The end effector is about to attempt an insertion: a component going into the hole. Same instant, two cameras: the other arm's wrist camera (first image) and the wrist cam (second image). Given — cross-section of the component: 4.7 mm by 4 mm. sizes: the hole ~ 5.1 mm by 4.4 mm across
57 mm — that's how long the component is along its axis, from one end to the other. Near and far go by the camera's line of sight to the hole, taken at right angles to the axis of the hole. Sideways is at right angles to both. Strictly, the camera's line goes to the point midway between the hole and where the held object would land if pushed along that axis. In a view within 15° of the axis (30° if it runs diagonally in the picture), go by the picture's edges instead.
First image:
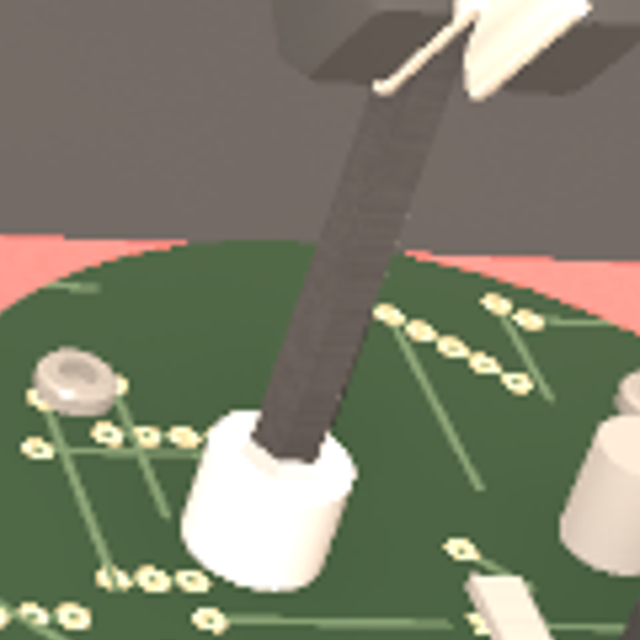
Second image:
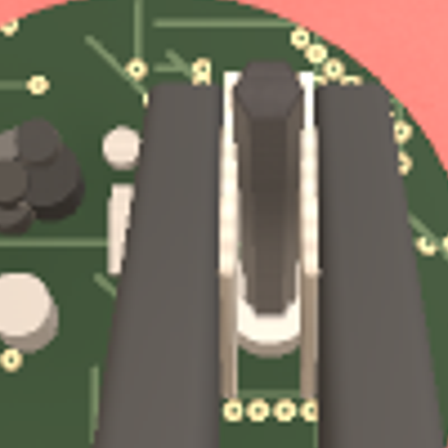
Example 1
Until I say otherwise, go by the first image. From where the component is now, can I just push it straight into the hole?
Yes. It's lined up and straight, so slide it straight in.
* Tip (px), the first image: (286, 443)
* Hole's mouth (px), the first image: (281, 456)
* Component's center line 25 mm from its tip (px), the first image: (410, 91)
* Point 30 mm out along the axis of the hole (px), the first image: (431, 31)
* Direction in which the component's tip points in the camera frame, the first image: [-0.17, 0.81, 0.56]
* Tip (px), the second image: (269, 295)
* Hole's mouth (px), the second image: (269, 297)
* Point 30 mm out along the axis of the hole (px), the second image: (269, 210)
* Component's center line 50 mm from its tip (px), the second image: (268, 122)
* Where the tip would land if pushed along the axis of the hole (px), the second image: (269, 298)
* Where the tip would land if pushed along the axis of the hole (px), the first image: (281, 456)
